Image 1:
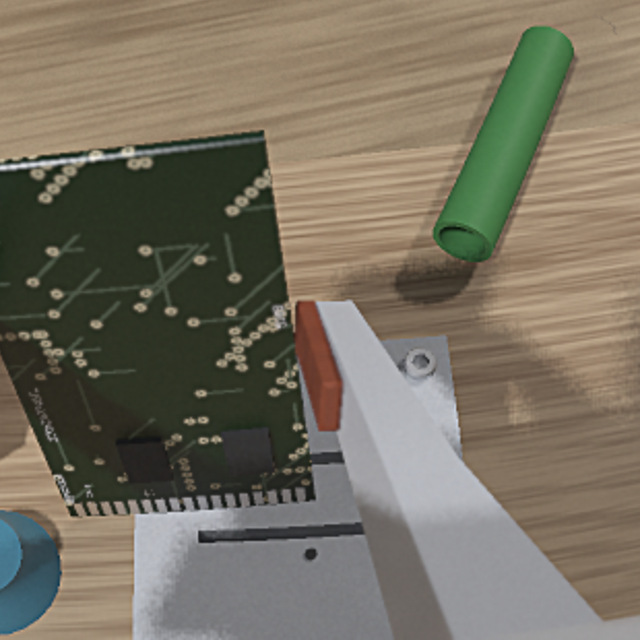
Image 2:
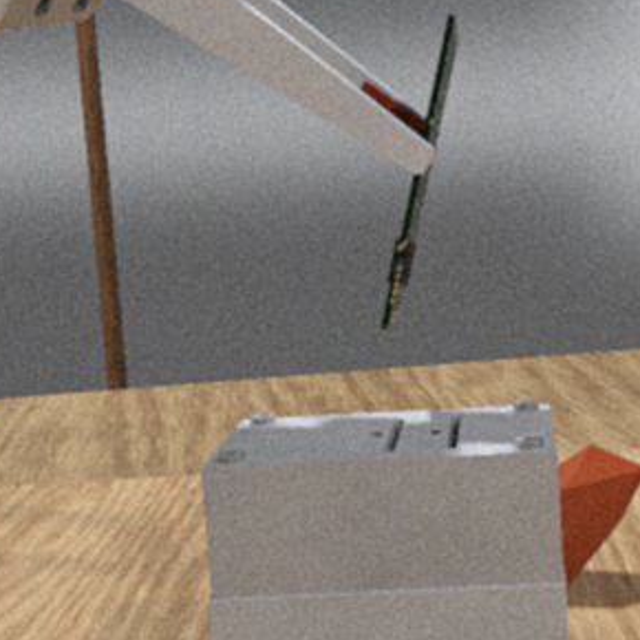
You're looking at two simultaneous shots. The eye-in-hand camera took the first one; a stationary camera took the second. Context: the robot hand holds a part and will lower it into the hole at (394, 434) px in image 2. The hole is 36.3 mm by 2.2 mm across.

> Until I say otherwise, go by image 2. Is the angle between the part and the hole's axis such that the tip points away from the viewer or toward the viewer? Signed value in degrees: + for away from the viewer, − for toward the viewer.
-5

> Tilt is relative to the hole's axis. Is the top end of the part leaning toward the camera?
No

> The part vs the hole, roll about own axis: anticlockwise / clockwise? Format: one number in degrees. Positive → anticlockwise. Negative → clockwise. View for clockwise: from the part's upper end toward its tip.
0

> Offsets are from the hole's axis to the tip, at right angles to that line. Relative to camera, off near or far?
Far

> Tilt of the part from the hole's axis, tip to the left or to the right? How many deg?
left, 16°
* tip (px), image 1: (192, 507)
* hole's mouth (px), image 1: (309, 531)
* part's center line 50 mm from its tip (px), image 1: (125, 275)
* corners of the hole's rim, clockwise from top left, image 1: (198, 530), (419, 517), (421, 529), (198, 542)
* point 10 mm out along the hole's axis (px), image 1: (312, 515)
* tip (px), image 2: (389, 327)
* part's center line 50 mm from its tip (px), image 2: (436, 108)
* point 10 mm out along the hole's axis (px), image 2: (392, 389)
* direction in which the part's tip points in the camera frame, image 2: [-0.21, 0.97, 0.07]
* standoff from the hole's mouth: 21.4 mm
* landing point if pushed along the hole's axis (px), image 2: (394, 420)
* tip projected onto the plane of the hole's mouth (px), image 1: (199, 543)

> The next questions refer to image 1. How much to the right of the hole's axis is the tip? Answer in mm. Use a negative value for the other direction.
-18.0

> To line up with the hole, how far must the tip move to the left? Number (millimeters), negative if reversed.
-18.0
